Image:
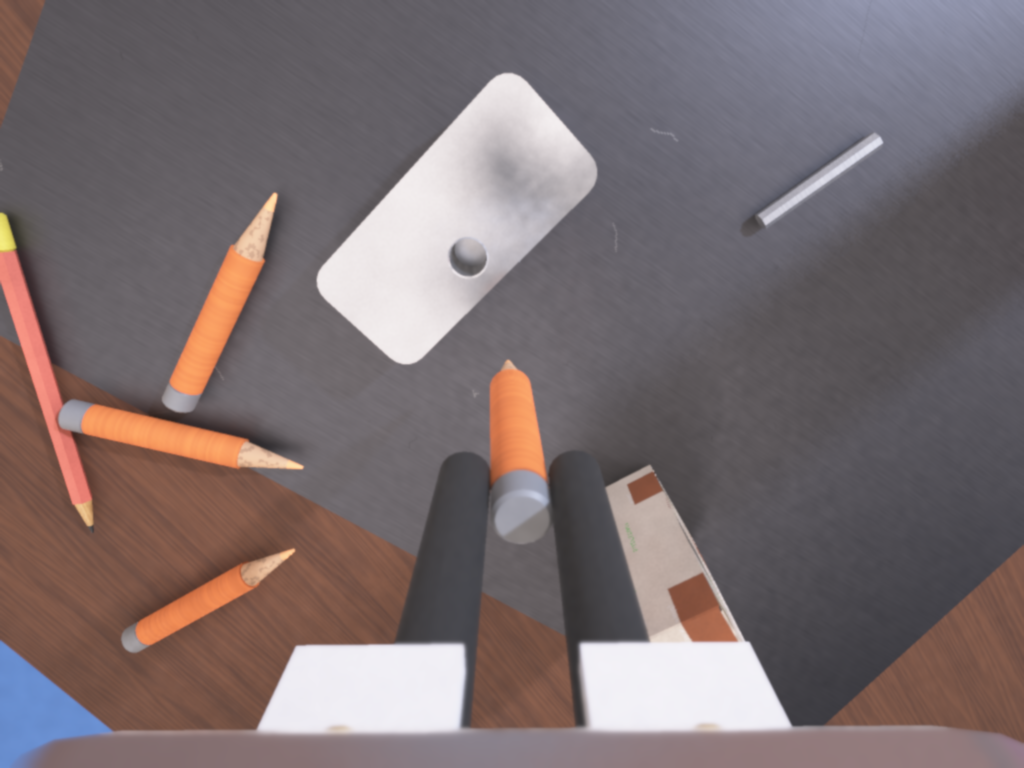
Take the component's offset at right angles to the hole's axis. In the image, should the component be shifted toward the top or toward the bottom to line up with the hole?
Toward the top
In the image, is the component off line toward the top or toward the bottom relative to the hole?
Toward the bottom
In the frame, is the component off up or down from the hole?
down
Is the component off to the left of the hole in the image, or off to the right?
It's off to the right.
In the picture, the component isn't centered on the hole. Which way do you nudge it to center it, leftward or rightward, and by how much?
Leftward, 14.6 mm
